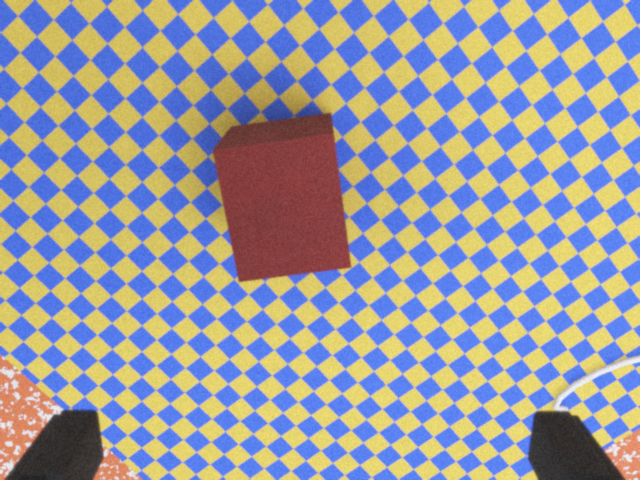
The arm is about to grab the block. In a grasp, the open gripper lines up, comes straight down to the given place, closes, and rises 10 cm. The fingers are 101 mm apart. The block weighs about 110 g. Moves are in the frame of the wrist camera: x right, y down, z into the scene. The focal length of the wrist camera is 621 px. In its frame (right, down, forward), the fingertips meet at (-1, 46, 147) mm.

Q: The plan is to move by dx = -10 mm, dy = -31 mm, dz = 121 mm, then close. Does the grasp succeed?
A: No

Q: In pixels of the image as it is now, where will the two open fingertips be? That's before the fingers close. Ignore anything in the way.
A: (178, 274) and (412, 274)

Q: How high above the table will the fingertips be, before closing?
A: 31 mm

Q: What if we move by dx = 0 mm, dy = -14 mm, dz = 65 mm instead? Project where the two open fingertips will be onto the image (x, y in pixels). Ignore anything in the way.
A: (168, 334) and (465, 335)

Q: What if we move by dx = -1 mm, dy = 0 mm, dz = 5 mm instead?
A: (104, 427) and (518, 428)

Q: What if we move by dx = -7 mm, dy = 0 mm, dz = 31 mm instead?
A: (115, 400) and (468, 400)

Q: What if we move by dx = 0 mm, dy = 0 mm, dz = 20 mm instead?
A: (128, 411) and (504, 412)
